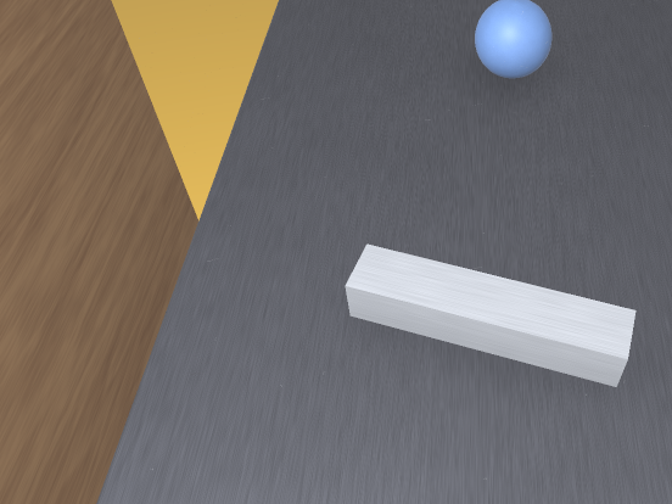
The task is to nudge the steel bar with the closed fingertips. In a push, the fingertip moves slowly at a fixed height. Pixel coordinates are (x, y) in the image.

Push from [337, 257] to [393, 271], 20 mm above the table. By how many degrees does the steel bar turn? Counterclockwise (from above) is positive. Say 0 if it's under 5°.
0
